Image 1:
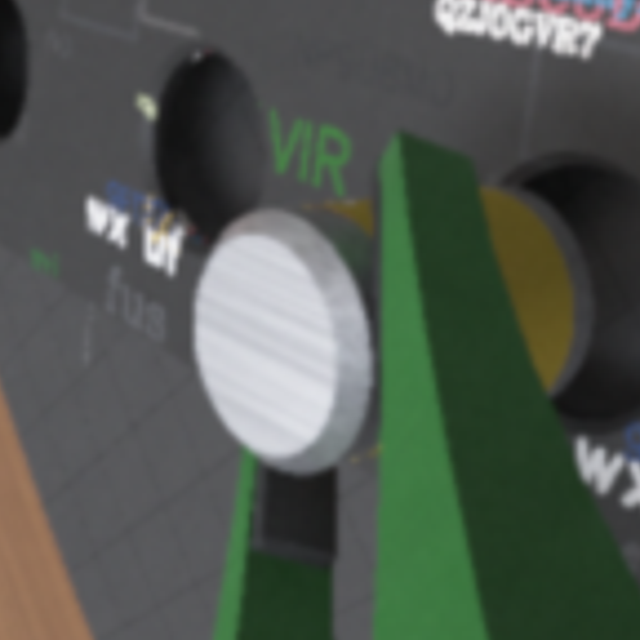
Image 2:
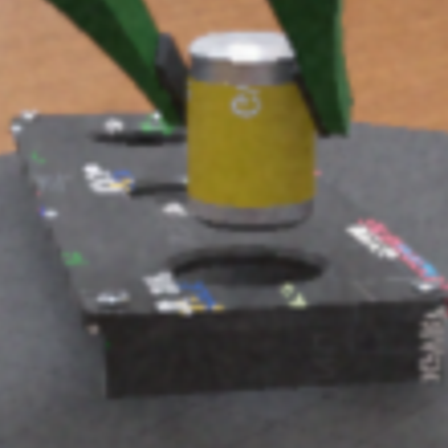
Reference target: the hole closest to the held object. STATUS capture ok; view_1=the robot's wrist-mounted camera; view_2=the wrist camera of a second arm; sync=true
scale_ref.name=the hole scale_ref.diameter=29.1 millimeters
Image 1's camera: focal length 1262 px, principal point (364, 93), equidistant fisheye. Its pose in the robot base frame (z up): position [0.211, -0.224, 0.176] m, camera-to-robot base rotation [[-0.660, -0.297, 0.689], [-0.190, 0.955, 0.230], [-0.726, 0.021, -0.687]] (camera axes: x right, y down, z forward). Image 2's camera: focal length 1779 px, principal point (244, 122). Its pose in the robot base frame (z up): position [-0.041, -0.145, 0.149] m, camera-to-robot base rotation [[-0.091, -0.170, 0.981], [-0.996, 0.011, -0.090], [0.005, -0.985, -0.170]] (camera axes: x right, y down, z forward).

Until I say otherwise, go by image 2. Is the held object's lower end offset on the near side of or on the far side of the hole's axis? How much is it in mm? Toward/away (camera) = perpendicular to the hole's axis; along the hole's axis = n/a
far side, 2 mm
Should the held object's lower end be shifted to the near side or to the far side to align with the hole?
near side
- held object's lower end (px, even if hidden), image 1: (514, 294)
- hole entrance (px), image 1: (570, 295)
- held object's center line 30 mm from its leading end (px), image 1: (299, 338)
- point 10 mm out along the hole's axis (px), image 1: (513, 309)
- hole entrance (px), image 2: (248, 265)
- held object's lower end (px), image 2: (251, 220)
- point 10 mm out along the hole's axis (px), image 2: (248, 213)
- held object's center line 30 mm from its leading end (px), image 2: (252, 62)
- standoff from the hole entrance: 8 mm
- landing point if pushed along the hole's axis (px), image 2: (251, 263)
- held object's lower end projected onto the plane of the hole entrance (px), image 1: (562, 284)
